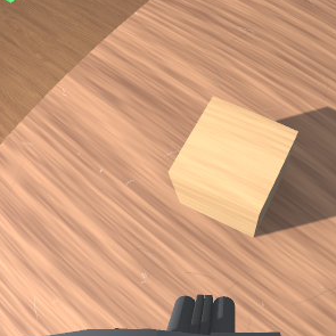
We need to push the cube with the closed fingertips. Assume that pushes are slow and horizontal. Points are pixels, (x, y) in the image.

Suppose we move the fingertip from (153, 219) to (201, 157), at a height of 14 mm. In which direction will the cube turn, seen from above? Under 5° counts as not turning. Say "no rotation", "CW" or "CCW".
CW
